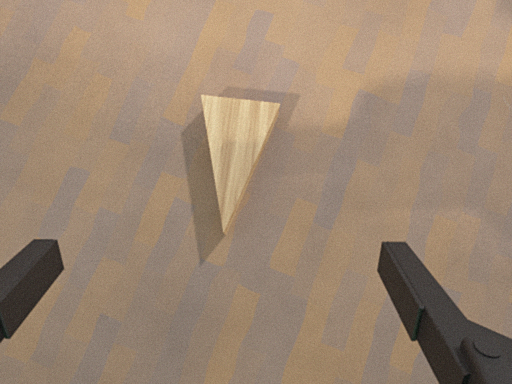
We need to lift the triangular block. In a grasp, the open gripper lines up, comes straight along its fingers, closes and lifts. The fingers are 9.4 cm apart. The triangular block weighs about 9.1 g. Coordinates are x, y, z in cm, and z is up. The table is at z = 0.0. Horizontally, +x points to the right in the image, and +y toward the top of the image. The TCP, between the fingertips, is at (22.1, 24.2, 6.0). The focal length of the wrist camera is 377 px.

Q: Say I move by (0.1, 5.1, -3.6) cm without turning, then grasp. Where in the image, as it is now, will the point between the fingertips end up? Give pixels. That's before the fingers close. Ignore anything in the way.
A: (232, 132)

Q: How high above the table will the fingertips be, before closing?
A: 2.4 cm

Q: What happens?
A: A finger catches its edge, and pushes it aside.
